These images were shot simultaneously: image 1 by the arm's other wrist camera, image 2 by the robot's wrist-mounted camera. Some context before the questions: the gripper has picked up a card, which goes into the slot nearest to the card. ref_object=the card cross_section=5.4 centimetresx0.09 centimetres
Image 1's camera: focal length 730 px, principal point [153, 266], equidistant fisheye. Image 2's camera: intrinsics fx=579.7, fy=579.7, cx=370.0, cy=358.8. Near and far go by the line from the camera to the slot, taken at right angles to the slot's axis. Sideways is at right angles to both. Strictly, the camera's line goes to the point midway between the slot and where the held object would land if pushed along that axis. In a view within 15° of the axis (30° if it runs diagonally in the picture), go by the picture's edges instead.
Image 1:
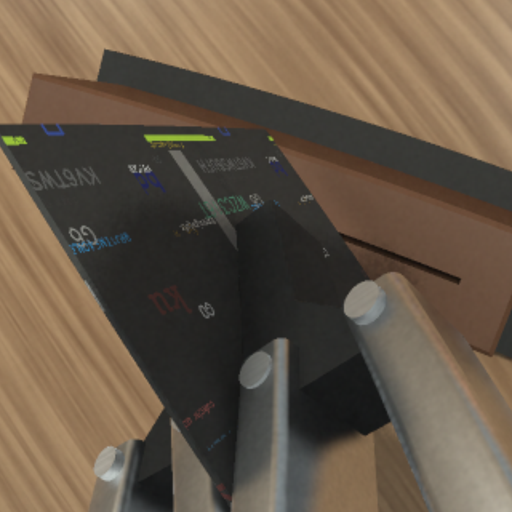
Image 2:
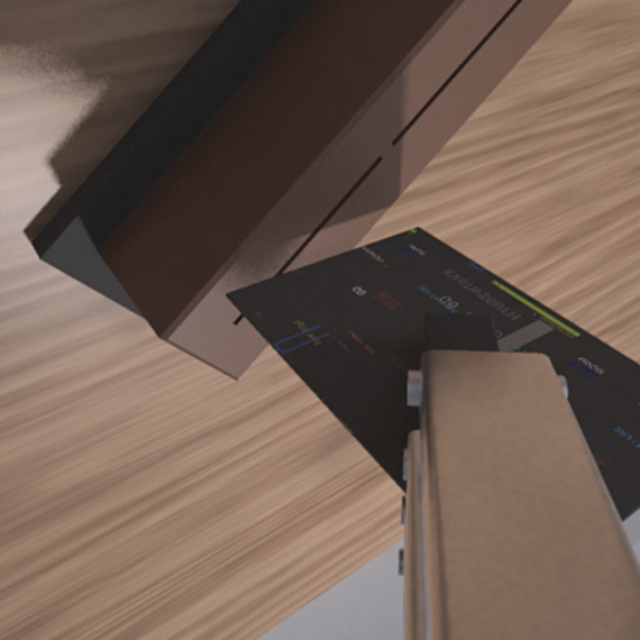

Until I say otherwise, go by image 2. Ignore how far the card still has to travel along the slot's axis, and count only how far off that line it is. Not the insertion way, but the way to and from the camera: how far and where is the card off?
1.8 mm too far from the camera

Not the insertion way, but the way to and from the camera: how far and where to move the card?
1.8 mm closer to the camera

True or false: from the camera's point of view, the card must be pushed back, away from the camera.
False

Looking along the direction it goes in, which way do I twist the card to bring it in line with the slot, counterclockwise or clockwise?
Twist it 36.0° counterclockwise.

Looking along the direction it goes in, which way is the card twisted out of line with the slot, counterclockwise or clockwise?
It's twisted 36.0° clockwise out of line.

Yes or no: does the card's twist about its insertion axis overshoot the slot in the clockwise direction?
Yes
